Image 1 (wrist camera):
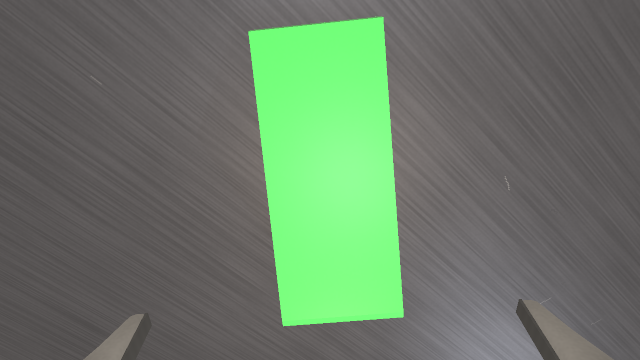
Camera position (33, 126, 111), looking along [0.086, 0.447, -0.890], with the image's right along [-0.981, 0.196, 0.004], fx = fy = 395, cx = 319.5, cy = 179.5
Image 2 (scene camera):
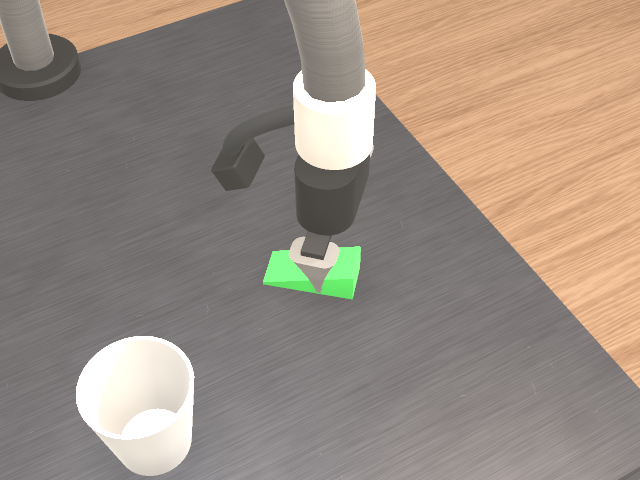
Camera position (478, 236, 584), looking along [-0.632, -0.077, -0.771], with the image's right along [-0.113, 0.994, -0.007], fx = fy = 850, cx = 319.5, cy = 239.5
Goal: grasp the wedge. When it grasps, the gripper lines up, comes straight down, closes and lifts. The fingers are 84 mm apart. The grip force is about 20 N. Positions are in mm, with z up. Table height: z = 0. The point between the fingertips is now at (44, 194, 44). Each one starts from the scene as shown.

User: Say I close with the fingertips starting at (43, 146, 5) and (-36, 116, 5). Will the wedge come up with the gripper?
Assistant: No.

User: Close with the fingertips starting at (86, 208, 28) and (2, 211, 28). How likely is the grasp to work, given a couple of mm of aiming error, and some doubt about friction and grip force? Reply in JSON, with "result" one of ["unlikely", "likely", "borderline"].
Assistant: {"result": "borderline"}

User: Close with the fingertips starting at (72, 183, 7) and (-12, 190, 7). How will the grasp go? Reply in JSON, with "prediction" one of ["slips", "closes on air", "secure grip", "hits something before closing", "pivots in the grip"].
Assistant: {"prediction": "secure grip"}

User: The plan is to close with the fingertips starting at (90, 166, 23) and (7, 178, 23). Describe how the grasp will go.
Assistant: The fingers miss it, and close on air.

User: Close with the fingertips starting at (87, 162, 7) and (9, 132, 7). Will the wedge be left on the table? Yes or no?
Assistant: Yes

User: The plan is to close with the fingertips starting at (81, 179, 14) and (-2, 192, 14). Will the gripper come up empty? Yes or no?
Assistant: No

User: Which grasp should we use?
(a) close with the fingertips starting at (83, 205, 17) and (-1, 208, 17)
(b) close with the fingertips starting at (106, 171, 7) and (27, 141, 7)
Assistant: (a)

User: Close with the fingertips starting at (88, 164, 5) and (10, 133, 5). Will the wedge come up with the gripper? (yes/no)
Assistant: no

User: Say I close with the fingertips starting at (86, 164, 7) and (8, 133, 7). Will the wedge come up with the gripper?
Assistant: No.

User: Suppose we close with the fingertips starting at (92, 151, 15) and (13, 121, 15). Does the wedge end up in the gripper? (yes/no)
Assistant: no

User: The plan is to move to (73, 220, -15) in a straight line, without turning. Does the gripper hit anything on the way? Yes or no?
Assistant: Yes
